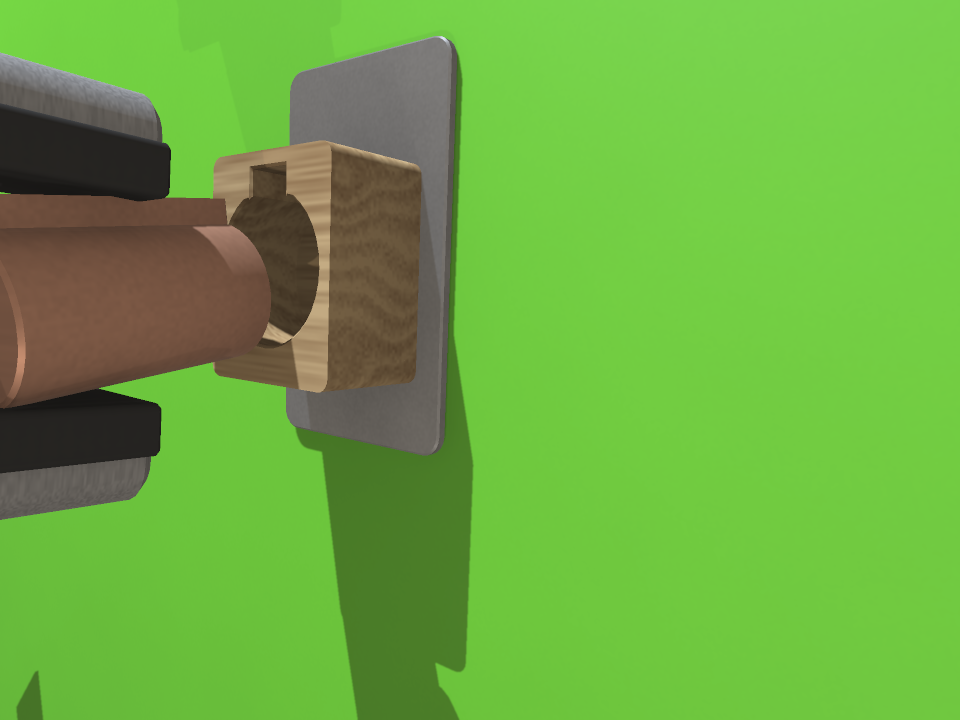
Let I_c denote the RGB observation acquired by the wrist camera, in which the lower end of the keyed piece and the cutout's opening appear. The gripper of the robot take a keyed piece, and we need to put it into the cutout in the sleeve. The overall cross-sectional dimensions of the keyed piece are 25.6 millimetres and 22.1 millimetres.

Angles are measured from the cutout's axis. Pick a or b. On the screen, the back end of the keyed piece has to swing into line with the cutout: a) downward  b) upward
b
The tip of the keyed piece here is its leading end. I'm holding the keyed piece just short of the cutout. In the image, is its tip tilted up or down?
Up
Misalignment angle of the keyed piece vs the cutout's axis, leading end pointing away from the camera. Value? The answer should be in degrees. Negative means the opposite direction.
8.4
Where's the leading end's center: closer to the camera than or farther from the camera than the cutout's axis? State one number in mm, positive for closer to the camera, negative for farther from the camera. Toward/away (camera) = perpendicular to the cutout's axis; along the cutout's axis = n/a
-6
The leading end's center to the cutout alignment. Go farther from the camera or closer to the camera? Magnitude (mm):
Closer, 6 mm
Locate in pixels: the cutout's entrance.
(266, 268)
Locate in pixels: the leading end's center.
(224, 290)
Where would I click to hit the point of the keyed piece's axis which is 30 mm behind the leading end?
(36, 313)
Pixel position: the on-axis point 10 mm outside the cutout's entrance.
(210, 264)
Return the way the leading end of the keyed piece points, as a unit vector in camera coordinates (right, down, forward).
[0.49, -0.18, 0.85]
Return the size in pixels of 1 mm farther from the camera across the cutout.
3.8
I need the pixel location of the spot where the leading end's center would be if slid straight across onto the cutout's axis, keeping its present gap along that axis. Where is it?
(247, 266)
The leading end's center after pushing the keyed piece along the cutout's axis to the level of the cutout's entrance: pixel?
(242, 291)
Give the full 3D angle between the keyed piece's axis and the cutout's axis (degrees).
10.9°
